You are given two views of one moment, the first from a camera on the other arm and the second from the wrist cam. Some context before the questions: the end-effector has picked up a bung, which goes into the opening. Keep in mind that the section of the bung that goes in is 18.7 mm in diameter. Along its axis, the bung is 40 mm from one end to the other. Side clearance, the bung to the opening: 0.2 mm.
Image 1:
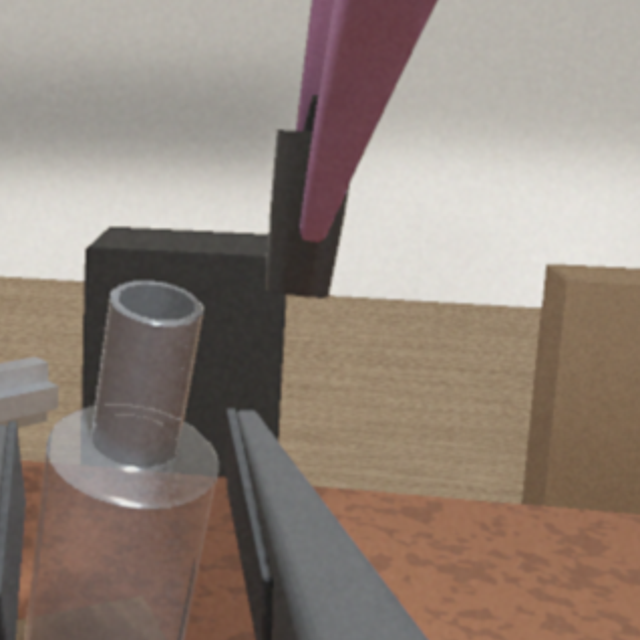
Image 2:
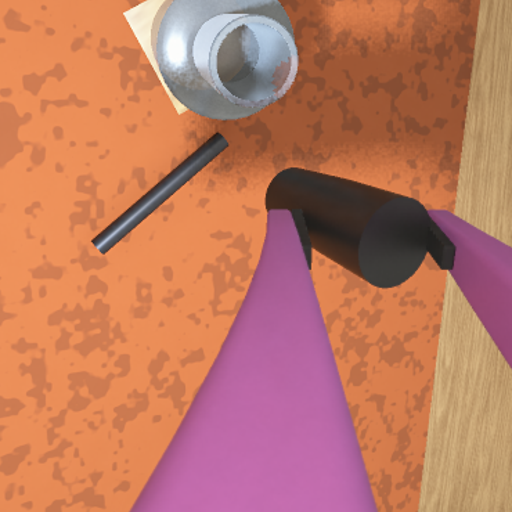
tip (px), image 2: (290, 196)
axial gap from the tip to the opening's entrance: 4 mm
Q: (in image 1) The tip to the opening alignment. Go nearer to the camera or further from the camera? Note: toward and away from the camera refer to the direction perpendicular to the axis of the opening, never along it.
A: nearer
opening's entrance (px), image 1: (156, 301)
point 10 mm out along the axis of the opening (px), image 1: (162, 264)
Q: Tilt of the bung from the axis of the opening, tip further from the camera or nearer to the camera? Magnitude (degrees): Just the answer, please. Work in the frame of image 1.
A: nearer, 18°
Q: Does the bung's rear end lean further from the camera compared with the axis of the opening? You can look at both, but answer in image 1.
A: yes
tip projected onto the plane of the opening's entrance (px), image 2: (287, 192)
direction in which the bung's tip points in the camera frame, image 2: [-0.47, -0.24, 0.85]
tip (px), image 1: (297, 292)
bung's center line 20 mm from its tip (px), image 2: (337, 217)
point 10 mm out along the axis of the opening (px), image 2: (262, 66)
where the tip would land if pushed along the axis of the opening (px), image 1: (294, 305)
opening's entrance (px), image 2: (254, 62)
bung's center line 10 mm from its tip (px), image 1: (302, 253)
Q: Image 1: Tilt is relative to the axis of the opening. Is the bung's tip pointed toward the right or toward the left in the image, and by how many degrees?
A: Toward the right, 4°
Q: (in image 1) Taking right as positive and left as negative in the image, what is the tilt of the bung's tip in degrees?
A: 4°
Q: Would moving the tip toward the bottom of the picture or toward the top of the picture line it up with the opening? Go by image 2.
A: up
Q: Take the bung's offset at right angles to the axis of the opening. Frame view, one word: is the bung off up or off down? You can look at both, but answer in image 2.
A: down
